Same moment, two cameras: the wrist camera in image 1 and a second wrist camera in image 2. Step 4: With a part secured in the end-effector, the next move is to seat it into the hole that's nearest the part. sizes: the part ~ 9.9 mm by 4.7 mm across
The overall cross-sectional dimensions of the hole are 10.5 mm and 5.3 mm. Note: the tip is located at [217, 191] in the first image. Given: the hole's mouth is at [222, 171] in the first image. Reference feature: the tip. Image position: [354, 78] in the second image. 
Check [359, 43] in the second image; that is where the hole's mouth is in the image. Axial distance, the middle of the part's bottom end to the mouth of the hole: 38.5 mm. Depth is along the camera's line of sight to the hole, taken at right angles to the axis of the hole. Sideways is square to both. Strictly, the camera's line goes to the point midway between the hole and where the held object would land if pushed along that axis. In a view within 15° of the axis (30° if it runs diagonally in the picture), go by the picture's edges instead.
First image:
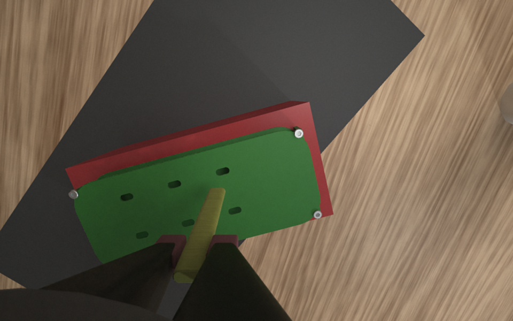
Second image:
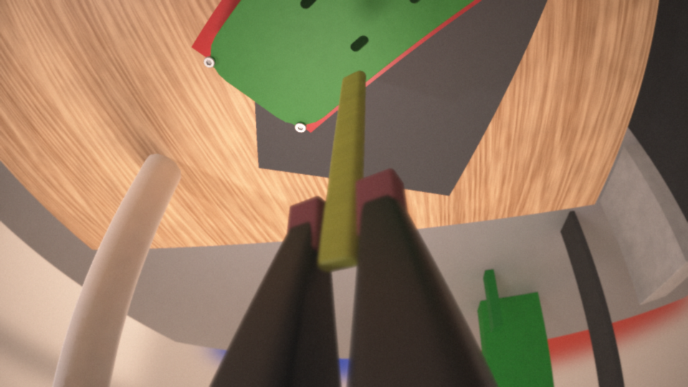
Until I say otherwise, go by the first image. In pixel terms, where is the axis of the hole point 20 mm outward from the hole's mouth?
[219, 179]
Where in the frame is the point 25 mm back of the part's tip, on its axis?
[211, 207]
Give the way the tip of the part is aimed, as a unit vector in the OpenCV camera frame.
[-0.03, -0.23, 0.97]
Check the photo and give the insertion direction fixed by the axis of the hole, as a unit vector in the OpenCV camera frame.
[-0.03, -0.23, 0.97]
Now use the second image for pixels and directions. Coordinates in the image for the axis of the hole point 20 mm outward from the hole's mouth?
[358, 60]
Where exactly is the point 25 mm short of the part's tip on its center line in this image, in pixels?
[351, 114]
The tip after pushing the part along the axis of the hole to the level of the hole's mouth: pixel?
[357, 41]
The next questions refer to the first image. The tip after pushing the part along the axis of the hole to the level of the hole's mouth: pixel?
[223, 173]
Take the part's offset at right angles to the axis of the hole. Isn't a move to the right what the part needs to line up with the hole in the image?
No
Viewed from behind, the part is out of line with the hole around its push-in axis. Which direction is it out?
Clockwise
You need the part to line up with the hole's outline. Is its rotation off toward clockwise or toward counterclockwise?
It's off toward clockwise.
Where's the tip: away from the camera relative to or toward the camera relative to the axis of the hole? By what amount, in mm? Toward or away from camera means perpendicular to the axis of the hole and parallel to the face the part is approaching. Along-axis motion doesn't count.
1.3 mm away
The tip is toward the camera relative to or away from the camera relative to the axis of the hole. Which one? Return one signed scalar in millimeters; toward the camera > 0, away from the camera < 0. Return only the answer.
-1.3
